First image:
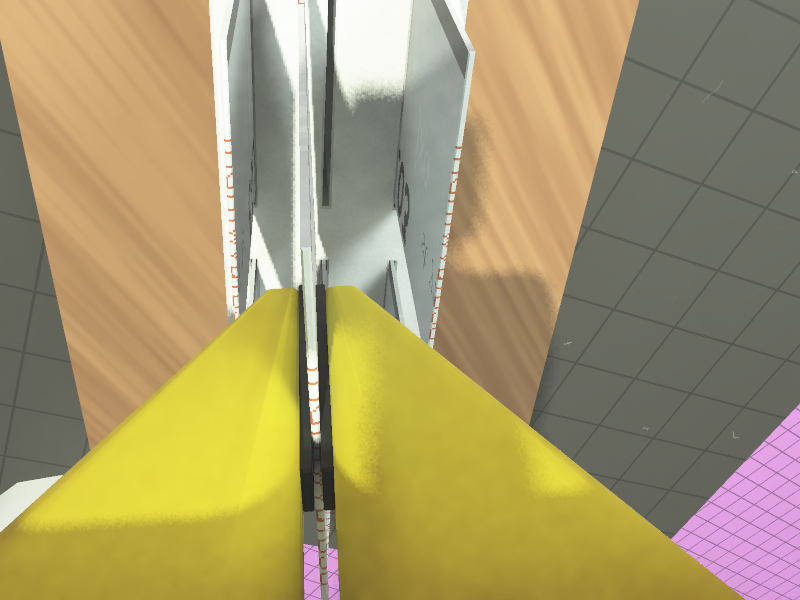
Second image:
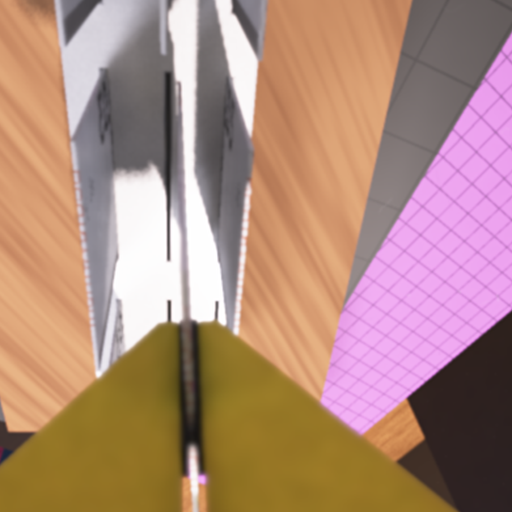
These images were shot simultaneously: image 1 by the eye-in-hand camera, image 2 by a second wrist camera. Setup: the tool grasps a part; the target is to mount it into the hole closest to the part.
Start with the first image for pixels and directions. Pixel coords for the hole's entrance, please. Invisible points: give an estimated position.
(329, 87)

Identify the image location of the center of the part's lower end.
(307, 114)

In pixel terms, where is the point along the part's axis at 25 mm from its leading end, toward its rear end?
(309, 178)

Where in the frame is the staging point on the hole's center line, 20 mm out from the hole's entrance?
(333, 132)

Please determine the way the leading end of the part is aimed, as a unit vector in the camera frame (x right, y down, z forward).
[-0.10, -0.61, 0.79]

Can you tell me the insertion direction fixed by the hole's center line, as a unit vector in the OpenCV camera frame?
[-0.10, -0.61, 0.79]

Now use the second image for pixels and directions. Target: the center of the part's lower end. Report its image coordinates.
(184, 188)

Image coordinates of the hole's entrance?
(168, 177)

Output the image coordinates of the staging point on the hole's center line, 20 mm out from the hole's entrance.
(167, 208)

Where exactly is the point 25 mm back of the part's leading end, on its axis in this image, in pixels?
(186, 232)

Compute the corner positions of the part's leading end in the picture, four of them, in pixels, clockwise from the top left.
(178, 86), (181, 86), (190, 270), (187, 270)

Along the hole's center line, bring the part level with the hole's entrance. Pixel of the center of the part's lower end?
(184, 173)

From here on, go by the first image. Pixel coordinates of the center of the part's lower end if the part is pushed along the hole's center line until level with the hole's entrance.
(306, 92)

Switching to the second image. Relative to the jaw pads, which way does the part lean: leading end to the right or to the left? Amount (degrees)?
0 degrees

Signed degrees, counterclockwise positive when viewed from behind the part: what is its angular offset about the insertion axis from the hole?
+3

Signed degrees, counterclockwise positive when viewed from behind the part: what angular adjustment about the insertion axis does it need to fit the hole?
-3

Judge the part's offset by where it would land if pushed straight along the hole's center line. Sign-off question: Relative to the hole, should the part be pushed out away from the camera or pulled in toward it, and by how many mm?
Out away from the camera, 1.2 mm

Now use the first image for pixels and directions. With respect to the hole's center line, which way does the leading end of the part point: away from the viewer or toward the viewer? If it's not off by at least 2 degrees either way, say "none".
none
